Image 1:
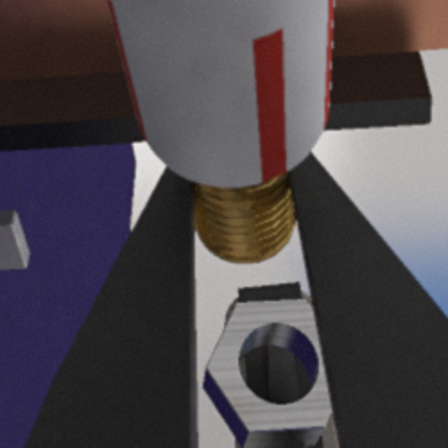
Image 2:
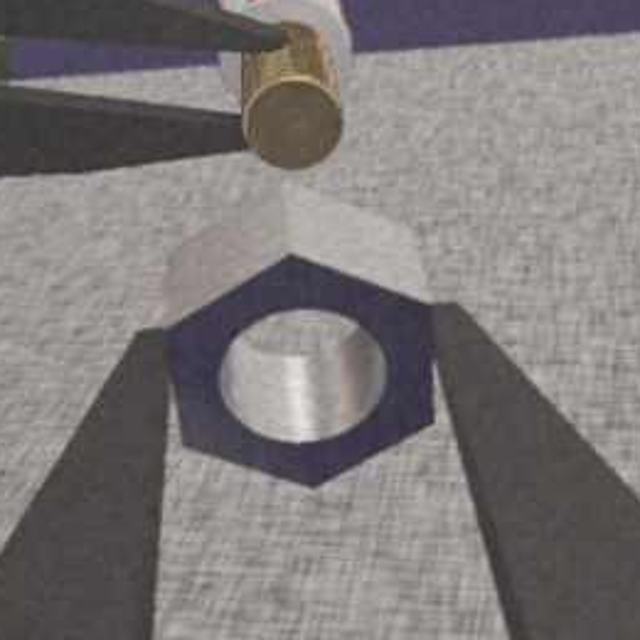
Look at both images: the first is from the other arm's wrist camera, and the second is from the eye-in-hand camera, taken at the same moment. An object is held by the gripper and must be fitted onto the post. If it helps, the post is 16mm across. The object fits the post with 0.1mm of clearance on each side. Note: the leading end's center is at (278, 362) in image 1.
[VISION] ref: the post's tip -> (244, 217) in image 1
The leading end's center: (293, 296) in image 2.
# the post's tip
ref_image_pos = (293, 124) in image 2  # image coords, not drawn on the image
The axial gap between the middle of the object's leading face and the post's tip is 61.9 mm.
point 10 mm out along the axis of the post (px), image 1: (247, 245)
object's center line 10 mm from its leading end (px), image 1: (273, 378)
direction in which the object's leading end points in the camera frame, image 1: [0.05, -0.60, -0.80]
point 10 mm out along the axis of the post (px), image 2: (296, 149)
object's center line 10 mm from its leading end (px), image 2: (300, 354)
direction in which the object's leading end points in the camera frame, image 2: [-0.02, -0.48, 0.87]
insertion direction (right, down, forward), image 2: [0.01, -0.37, 0.93]
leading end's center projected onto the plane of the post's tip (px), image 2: (275, 103)
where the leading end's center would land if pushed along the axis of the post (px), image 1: (271, 229)
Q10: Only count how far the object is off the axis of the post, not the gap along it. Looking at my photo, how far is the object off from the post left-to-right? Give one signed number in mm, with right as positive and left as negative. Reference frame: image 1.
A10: +4 mm
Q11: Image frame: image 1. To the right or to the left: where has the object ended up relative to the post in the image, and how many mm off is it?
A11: To the right, 4 mm
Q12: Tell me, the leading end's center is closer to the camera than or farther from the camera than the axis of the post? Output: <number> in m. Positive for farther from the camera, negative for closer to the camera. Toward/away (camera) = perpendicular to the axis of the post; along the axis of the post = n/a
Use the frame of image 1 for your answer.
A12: -0.002
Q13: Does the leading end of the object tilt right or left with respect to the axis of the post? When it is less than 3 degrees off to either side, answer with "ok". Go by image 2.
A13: ok
